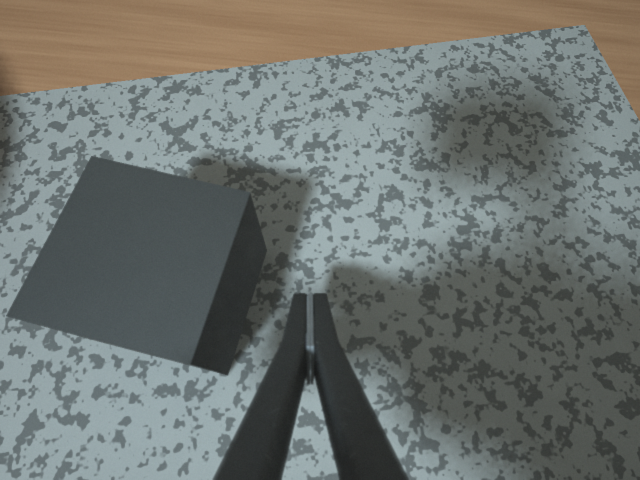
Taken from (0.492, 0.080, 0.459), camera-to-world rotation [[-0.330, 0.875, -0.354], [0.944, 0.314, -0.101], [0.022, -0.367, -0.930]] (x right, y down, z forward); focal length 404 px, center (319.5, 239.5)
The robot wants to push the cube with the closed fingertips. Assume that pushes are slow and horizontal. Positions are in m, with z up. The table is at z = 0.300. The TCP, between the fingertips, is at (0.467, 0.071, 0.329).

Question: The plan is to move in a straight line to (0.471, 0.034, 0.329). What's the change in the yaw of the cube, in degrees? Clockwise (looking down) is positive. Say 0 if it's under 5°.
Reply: 0
